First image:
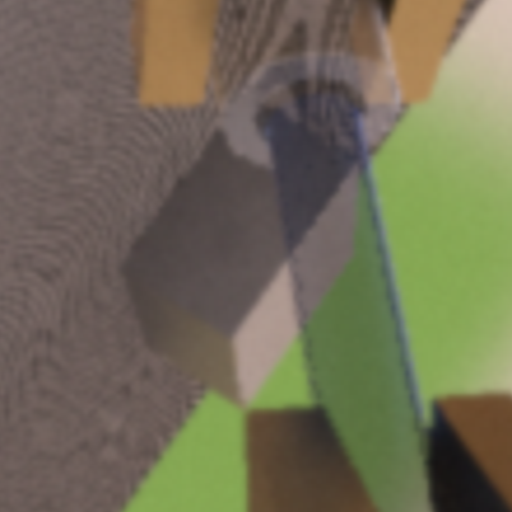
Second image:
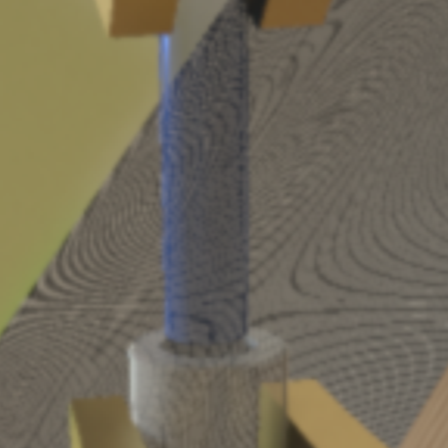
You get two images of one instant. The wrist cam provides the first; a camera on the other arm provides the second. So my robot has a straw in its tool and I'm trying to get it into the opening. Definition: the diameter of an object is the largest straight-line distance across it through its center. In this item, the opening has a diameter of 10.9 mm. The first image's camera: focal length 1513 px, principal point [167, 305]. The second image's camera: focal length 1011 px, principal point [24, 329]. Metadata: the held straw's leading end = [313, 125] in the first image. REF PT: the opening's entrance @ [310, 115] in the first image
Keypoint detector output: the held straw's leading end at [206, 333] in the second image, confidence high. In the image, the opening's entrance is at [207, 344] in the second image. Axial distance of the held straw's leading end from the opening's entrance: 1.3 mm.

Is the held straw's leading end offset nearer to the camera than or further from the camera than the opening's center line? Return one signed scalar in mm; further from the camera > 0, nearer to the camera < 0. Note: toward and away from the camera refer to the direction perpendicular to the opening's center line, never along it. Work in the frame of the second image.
0
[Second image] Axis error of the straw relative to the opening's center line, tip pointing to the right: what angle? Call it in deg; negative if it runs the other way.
0
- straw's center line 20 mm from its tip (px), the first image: [346, 299]
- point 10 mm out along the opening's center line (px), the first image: [325, 198]
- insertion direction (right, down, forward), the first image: [-0.10, -0.84, 0.53]
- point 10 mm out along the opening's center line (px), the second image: [206, 258]
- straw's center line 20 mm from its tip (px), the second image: [204, 156]
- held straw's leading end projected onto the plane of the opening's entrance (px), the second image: [207, 344]
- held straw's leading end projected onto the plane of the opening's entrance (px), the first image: [311, 114]
